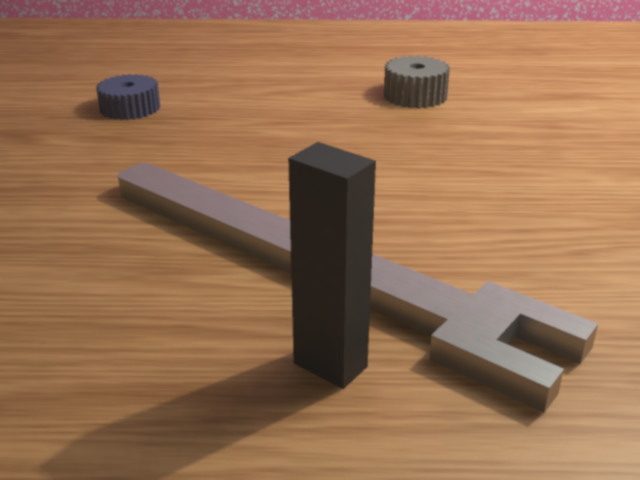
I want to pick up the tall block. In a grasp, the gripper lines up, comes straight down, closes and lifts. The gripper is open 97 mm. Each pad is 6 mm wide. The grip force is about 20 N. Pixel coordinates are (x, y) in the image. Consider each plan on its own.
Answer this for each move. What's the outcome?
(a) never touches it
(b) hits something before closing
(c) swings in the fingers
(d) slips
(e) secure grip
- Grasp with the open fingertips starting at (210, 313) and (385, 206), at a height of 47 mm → e
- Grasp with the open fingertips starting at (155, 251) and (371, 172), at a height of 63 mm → a
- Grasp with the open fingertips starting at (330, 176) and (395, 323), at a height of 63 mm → d
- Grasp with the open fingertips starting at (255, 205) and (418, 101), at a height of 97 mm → a
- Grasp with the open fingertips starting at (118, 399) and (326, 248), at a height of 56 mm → b
